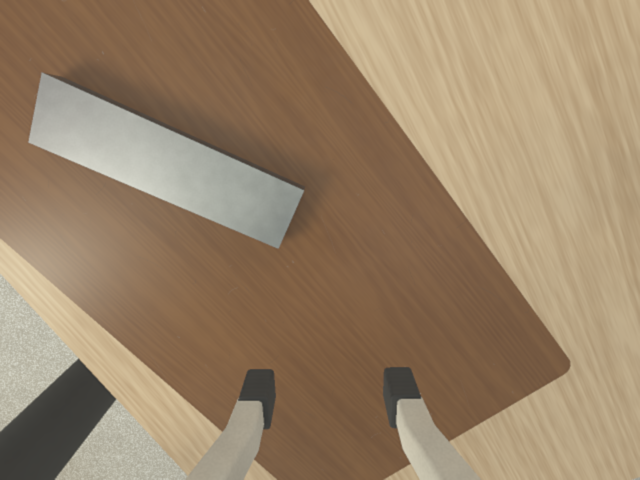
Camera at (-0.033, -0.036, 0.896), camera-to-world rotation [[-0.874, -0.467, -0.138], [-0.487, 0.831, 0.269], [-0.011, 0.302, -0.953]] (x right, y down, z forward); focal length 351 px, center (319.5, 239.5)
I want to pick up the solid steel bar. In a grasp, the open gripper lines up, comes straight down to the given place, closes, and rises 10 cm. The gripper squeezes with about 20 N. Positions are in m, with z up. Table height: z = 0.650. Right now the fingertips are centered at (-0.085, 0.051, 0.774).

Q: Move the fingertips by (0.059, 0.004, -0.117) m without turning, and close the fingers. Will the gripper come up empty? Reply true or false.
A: true
